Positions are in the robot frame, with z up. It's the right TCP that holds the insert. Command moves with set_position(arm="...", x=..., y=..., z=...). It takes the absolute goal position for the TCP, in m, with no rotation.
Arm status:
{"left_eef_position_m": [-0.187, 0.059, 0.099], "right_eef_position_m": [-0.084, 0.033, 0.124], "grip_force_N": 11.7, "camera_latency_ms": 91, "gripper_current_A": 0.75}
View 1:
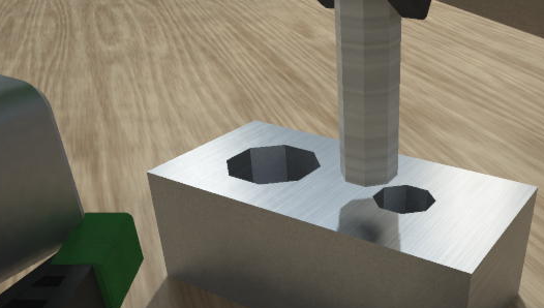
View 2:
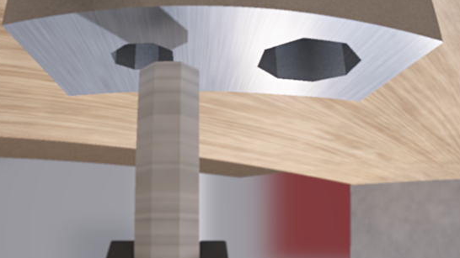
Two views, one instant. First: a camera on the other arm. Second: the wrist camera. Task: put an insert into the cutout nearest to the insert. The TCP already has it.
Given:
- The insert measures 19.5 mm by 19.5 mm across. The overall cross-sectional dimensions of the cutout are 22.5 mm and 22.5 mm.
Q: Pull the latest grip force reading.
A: 11.7 N
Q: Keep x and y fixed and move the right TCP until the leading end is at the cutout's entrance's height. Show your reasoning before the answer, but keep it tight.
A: Now at [-0.084, 0.033, 0.124]
Move by [0.000, 0.000, -0.012]
x: -0.084 + 0.000 = -0.084
y: 0.033 + 0.000 = 0.033
z: 0.124 - 0.012 = 0.112
Answer: set_position(arm="right", x=-0.084, y=0.033, z=0.112)
